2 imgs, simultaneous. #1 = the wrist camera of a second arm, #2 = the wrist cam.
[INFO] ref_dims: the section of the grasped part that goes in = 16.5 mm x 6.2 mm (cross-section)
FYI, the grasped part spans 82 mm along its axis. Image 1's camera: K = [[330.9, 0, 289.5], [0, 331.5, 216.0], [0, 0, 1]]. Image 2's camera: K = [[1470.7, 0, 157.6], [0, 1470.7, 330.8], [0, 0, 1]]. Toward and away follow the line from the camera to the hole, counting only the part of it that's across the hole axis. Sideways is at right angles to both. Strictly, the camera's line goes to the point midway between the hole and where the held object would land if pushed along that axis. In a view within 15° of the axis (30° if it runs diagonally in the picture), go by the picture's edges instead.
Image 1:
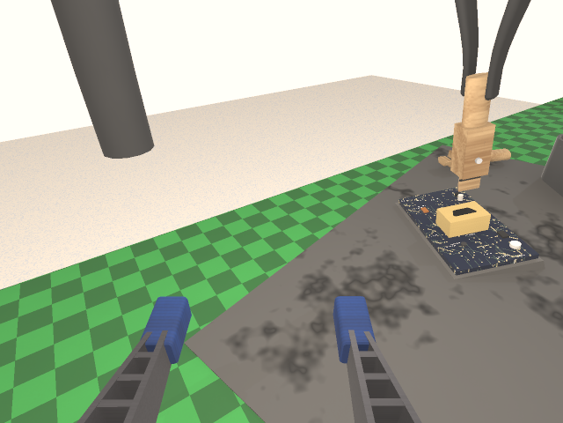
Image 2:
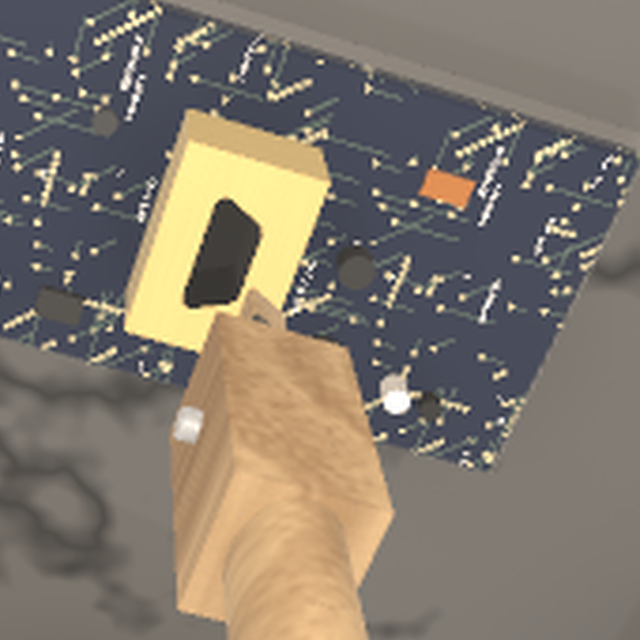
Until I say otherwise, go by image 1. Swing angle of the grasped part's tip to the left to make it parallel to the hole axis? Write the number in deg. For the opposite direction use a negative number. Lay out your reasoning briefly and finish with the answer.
Tip at (466, 188)
50 mm back along its center line: (474, 124)
If it were straight, that would be at (475, 124)
The difference has a component of 1.3 px to the left
At about 1.64 px/mm, that's 1.3 / 1.64 = 0.8 mm
Its rear end leans asin(0.8 / 50) = 1° that way, so its tip points to the right
Final answer: +1
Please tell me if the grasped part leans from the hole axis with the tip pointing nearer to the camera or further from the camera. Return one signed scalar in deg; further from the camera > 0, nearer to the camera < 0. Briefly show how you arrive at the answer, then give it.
If it were straight, the grasped part would be seen about 61° from end-on
It's seen about 62° from end-on
Its rear end leans 62 - 61 = 1° further from the camera, so its tip points nearer to the camera
Final answer: -1
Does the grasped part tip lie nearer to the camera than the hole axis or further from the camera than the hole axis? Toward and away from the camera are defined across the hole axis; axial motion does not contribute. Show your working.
Image 1: tip at (466, 188), hole at (463, 211)
Image 2: tip at (250, 342), hole at (224, 259)
Let g be the gap along the axis, d the offset away from image 1's camera, and s the offset to the right in image 1
s ≈ 0.3 mm
In image 1 it looks 18.3 mm out along the axis: 0.84 g + 0.55 d = 18.3
In image 2 it looks 2.6 mm across the axis (right is positive): 0.56 d - 0.83 s = 2.6
Solving: g = 18.5 mm, d = 5.1 mm
Final answer: Further
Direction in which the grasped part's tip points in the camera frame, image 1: [0.17, 0.84, 0.52]
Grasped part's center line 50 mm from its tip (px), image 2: (283, 561)
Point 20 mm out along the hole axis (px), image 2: (229, 320)
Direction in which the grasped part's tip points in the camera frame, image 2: [-0.02, -0.46, 0.89]
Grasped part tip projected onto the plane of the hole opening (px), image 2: (244, 284)
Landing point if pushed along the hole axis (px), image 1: (464, 208)
